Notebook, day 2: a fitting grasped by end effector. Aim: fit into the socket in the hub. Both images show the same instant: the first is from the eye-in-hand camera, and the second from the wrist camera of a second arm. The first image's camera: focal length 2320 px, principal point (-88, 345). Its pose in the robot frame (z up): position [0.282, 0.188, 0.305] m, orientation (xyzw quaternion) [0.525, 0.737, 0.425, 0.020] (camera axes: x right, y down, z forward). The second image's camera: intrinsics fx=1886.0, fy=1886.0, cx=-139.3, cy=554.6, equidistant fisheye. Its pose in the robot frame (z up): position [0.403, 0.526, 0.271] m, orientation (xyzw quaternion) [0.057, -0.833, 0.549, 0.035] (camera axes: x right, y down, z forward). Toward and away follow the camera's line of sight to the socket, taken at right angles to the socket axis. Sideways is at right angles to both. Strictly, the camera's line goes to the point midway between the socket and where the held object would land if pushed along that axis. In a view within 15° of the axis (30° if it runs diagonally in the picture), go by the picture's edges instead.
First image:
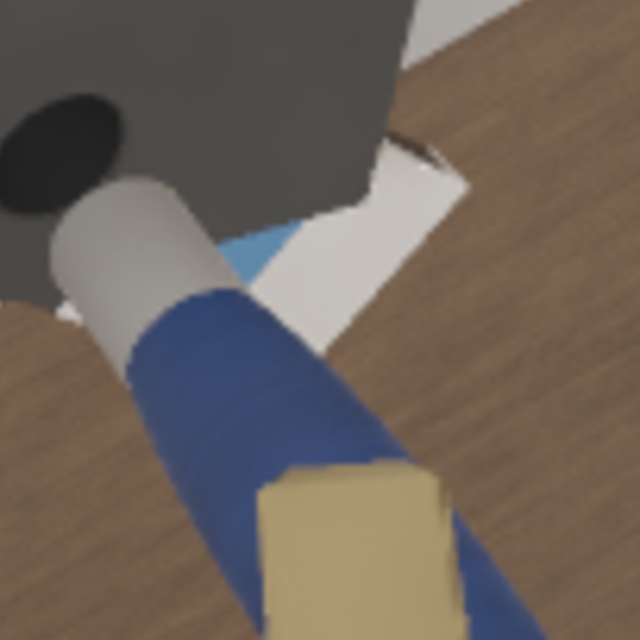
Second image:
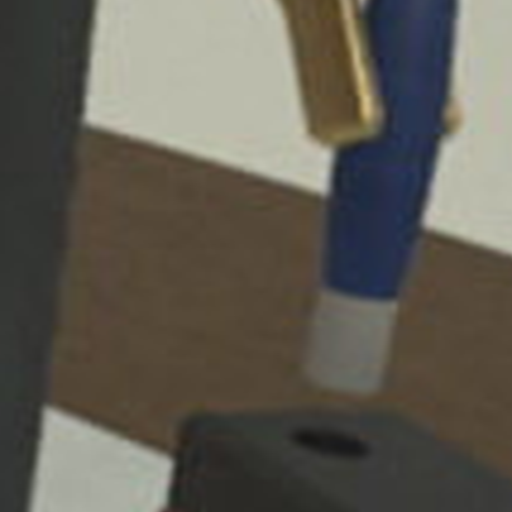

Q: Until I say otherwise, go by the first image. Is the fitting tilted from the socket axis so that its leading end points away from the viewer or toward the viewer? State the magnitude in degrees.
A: away, 2.9°
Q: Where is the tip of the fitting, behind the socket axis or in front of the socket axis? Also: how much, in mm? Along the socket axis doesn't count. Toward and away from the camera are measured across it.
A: 0 mm
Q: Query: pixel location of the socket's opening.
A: (58, 160)
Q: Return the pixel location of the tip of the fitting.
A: (113, 235)
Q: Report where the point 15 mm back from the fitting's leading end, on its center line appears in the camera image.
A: (215, 376)
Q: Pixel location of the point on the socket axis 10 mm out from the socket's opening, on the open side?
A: (126, 248)
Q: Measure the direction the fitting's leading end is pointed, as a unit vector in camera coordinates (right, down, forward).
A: [-0.38, -0.64, 0.67]
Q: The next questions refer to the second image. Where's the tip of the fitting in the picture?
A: (341, 383)
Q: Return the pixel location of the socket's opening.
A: (329, 442)
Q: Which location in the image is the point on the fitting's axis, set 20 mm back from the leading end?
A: (370, 233)
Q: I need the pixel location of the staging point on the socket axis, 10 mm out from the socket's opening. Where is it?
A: (345, 370)
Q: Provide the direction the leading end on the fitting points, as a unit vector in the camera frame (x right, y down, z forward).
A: [-0.13, 0.93, 0.34]
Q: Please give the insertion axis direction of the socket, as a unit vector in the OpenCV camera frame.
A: [-0.12, 0.91, 0.39]
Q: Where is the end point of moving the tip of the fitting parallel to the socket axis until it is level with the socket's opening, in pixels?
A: (328, 442)
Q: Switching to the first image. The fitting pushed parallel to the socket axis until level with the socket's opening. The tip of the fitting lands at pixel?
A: (58, 163)
